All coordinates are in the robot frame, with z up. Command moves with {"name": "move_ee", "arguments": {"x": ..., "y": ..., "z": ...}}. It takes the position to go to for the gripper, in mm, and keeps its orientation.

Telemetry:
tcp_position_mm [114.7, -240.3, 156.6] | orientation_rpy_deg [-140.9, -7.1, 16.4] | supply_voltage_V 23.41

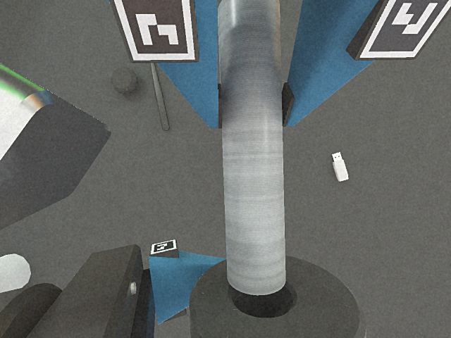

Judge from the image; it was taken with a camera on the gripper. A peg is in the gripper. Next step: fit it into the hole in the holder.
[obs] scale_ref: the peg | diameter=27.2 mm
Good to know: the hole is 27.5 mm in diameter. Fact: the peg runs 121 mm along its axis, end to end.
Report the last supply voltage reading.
23.41 V

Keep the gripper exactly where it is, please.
{"name": "move_ee", "arguments": {"x": 114.7, "y": -240.3, "z": 156.6}}
